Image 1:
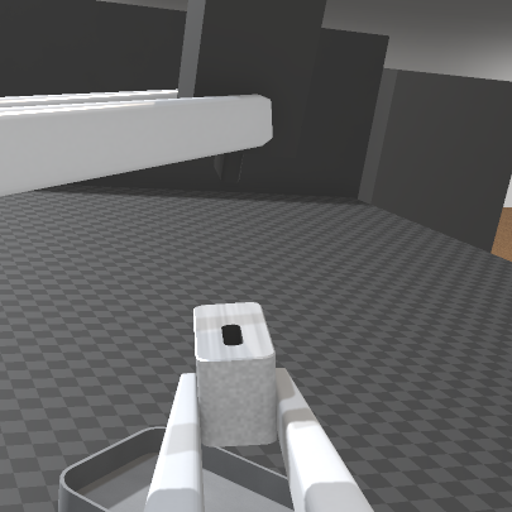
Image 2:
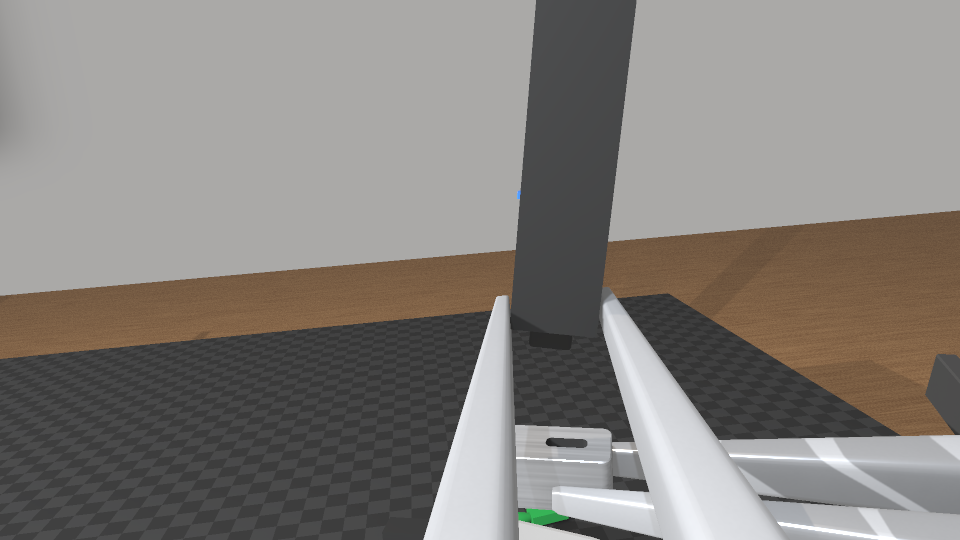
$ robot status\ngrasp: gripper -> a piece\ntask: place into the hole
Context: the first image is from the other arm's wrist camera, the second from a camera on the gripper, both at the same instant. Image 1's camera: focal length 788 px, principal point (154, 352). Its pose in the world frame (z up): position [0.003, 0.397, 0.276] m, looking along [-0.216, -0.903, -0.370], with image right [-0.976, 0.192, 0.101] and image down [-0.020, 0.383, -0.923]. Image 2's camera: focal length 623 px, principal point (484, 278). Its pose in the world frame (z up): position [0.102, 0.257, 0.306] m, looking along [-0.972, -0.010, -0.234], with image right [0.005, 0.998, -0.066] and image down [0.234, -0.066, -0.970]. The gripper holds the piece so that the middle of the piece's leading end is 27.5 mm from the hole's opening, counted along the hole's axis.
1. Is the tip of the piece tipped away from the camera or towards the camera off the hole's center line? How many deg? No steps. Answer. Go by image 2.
towards, 10°

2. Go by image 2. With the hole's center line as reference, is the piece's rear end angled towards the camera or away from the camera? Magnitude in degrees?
away, 10°

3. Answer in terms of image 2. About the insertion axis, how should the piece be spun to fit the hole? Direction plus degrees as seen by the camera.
CW 6°

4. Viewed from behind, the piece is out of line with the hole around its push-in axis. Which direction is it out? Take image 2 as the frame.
Counterclockwise

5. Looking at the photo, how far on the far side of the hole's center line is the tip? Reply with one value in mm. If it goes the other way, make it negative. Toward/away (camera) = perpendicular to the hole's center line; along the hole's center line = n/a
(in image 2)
+0.6

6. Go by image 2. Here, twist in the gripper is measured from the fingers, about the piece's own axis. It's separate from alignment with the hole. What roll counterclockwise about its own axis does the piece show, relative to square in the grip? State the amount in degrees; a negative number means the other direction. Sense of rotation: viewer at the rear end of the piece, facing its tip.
-3
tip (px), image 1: (225, 173)
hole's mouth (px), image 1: (232, 334)
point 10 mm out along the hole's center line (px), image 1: (229, 279)
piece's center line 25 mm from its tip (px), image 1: (251, 10)
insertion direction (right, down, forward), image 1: [0.08, 0.93, 0.37]
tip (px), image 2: (549, 346)
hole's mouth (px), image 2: (566, 442)
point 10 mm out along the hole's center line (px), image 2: (564, 409)
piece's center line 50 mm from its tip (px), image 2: (571, 125)
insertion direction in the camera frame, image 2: [0.10, 0.91, 0.40]
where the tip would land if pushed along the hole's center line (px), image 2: (556, 441)
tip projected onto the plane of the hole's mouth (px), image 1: (232, 329)
